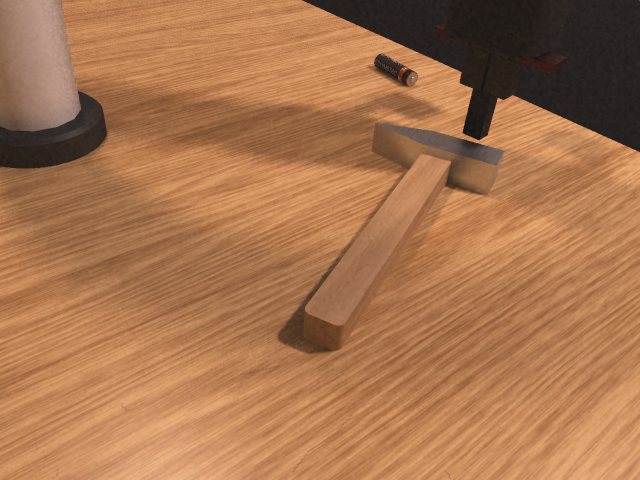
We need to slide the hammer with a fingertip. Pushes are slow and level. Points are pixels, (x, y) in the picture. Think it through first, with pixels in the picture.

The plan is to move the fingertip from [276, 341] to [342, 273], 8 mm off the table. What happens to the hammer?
Center of mass: [439, 165]
Looking along the push, its line passes 2 mm right of the center of mass.
That leaves almost no lever to turn it.
Answer: It slides along with almost no turn.
